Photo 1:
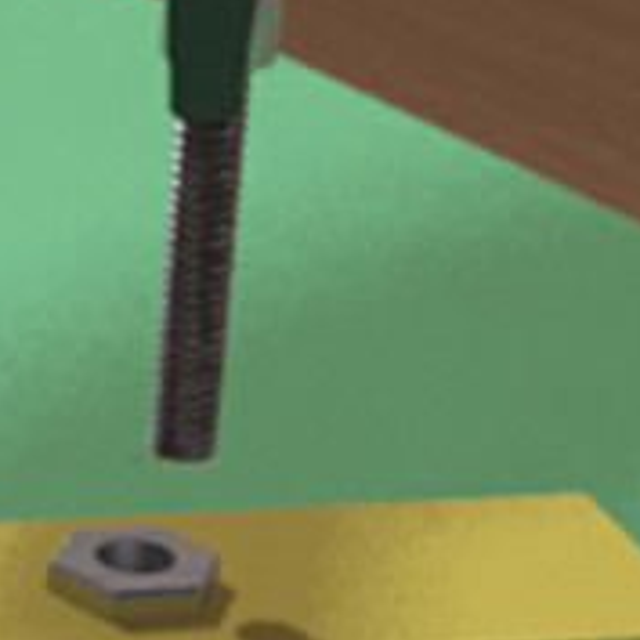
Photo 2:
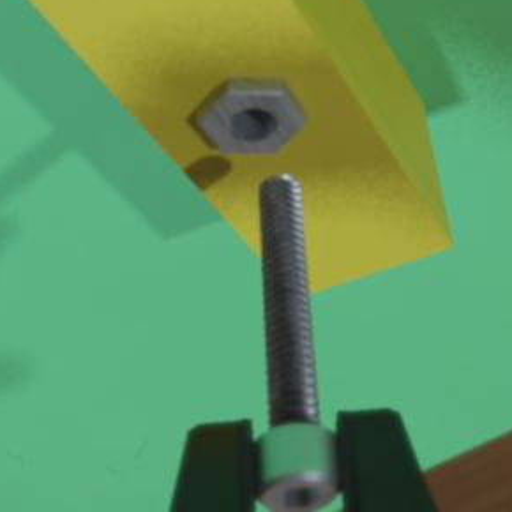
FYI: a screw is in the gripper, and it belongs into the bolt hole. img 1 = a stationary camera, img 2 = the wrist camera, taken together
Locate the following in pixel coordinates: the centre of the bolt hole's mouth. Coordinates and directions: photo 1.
[135, 556]

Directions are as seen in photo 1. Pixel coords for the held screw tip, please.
[181, 454]

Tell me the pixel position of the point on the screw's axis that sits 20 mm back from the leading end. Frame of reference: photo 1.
[206, 174]

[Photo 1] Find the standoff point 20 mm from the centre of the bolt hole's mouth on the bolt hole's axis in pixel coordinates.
[159, 285]

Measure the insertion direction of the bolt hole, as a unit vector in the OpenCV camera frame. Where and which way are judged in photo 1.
[-0.07, 0.84, 0.54]

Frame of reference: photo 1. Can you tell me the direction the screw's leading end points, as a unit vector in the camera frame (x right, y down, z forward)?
[-0.06, 0.84, 0.54]

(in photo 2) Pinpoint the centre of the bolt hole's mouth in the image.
[252, 125]

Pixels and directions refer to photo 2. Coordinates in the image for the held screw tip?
[279, 186]

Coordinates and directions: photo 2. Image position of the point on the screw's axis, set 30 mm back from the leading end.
[297, 466]

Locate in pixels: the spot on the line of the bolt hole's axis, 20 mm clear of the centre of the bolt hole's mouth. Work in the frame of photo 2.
[260, 282]

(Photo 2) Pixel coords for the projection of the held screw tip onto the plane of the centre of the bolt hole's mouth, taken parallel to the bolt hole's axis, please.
[275, 136]

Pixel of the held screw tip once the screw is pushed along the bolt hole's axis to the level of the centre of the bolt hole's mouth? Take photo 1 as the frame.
[173, 545]

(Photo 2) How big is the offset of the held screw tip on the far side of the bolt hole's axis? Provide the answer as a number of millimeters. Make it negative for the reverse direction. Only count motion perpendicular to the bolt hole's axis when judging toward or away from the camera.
+2.4

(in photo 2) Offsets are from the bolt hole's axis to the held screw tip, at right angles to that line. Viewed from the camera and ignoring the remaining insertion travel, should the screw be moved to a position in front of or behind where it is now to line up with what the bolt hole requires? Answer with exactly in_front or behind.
in_front

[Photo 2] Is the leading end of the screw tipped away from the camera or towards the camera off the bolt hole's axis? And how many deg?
0°
